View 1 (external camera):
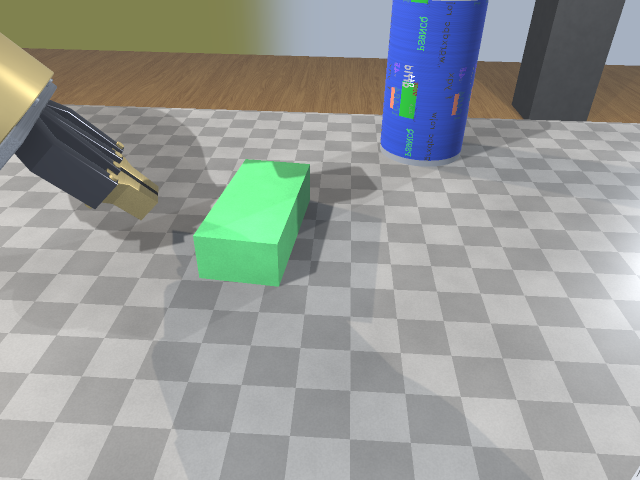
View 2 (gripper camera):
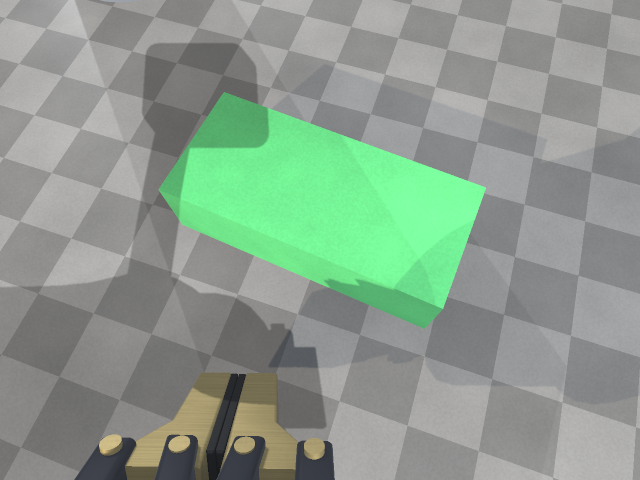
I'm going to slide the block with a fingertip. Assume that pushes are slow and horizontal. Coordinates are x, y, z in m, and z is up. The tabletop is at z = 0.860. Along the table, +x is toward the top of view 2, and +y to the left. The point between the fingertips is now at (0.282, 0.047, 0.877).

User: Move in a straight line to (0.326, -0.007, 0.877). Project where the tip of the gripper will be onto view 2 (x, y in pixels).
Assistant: (418, 250)

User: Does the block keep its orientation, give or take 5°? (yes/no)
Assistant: no

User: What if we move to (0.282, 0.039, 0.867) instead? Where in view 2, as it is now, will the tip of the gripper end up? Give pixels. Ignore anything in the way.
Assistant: (273, 398)

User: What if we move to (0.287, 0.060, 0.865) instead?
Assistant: (208, 381)

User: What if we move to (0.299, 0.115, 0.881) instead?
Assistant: (11, 332)
